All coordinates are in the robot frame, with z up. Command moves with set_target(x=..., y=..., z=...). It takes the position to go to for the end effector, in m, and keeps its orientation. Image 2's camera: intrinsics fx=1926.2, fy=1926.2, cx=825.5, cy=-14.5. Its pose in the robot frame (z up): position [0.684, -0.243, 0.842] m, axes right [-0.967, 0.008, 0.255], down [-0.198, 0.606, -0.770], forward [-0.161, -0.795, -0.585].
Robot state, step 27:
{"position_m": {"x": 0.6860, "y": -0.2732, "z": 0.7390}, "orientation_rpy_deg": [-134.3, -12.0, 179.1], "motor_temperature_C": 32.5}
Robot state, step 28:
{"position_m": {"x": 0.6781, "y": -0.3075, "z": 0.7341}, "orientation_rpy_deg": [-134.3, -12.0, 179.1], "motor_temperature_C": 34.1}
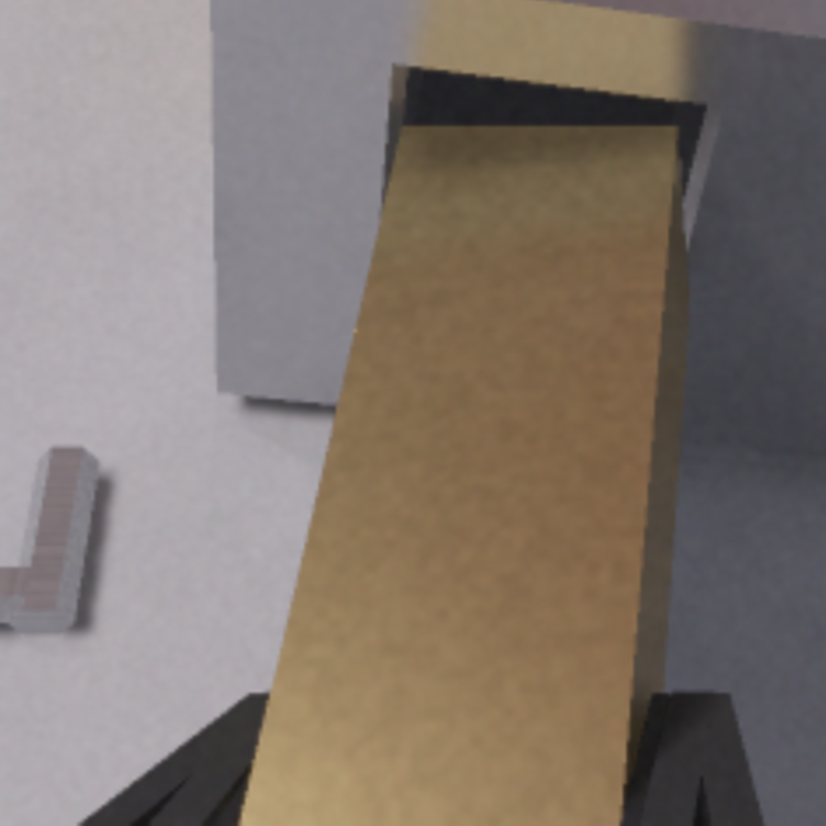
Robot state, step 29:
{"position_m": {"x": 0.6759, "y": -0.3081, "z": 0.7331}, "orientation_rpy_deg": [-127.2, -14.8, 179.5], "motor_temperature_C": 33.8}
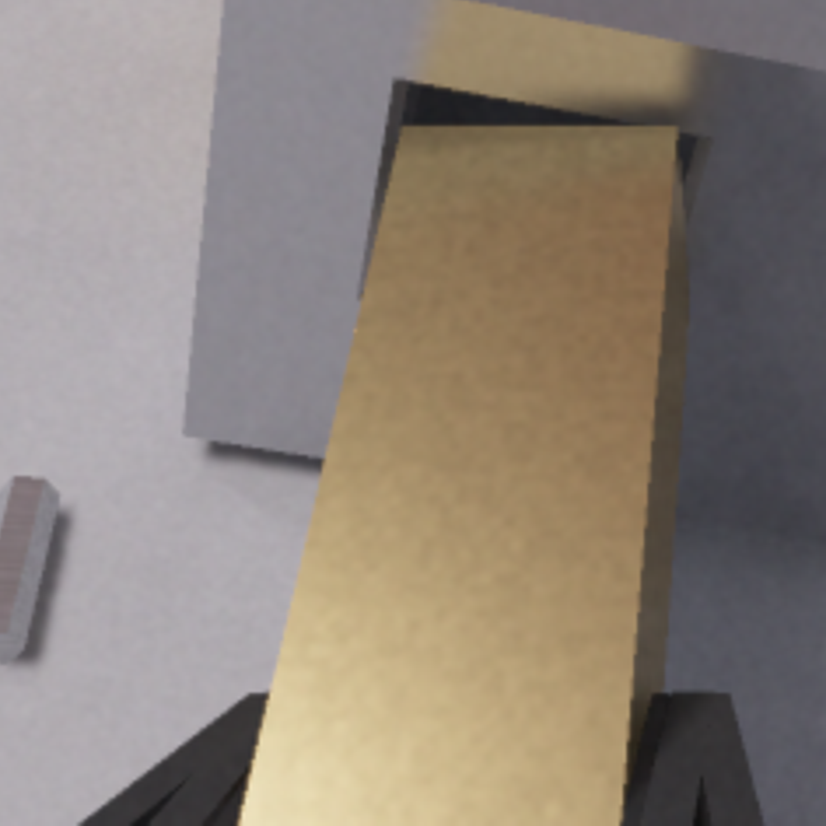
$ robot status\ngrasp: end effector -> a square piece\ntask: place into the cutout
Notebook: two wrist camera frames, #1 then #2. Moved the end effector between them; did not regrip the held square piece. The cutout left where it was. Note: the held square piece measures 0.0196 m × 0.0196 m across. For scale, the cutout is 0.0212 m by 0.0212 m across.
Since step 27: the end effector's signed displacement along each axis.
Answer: {"x": -0.0101, "y": -0.0349, "z": -0.0059}

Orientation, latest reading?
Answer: [-127.2, -14.8, 179.5]
